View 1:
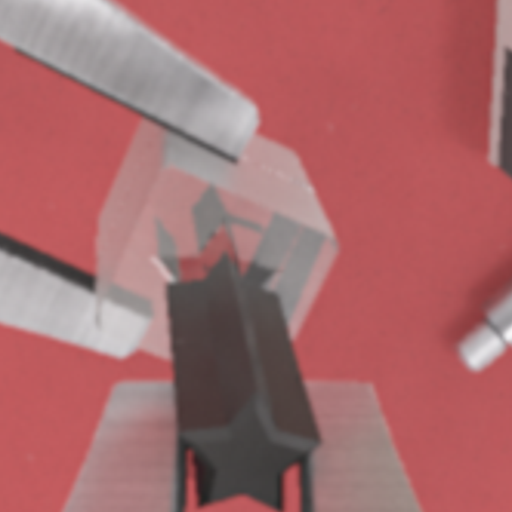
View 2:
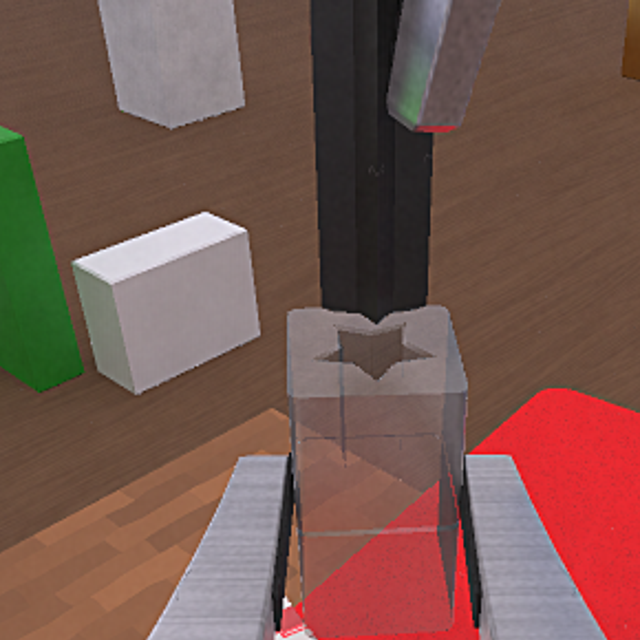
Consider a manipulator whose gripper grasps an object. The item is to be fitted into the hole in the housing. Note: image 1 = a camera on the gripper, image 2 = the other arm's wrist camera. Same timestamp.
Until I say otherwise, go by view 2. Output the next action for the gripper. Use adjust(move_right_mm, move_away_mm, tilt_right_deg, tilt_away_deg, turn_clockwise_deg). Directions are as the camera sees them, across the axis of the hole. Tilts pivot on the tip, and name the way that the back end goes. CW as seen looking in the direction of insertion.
adjust(-0.1, 0.1, 0, 0, 0)
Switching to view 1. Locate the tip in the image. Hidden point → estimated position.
(219,303)
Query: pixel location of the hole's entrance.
(216,285)
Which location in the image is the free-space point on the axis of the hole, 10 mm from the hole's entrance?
(222,317)
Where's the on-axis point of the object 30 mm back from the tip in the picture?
(241,422)
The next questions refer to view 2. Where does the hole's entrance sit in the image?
(373,348)
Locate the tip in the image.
(373,305)
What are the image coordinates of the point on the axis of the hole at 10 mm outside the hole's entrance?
(372,269)
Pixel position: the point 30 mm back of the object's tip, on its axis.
(373,21)
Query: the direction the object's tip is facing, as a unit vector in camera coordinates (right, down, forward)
[-0.03, 0.77, 0.64]
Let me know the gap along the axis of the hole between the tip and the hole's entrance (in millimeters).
5.7 mm
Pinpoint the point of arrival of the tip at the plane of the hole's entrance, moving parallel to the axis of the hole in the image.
(373,348)
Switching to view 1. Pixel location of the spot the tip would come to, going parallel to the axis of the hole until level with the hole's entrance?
(215,285)
